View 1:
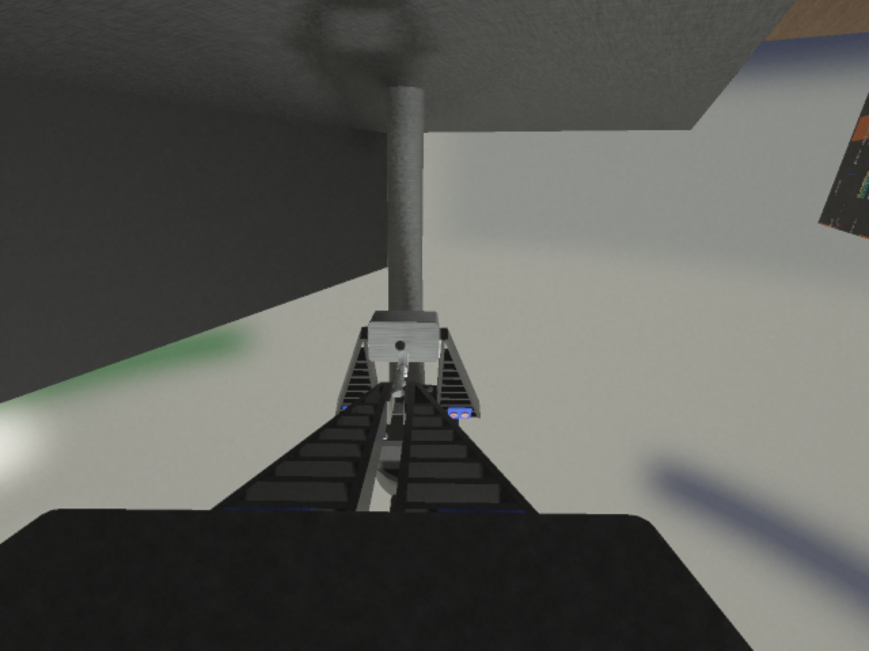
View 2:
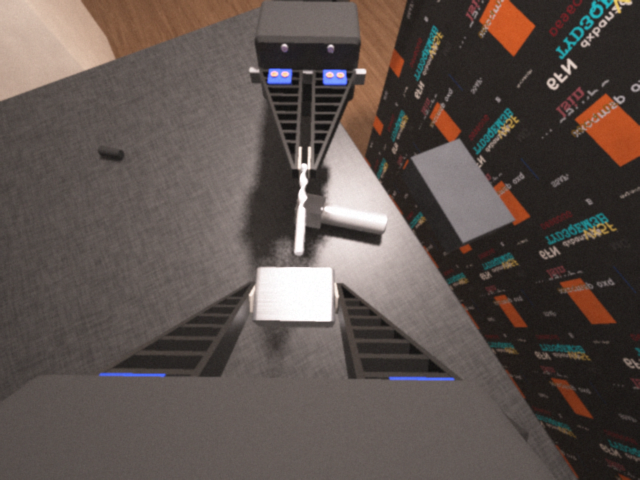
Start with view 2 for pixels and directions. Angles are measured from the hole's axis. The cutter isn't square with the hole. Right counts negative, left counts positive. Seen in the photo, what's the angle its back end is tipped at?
-2°
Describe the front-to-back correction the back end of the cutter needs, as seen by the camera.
Leaning toward the camera
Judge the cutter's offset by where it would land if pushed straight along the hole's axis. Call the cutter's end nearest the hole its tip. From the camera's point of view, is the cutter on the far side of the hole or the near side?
The near side
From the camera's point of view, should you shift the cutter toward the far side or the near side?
The far side
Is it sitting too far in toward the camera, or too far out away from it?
Too far in toward the camera
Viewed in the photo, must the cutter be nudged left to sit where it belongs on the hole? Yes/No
Yes
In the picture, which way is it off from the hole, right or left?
right
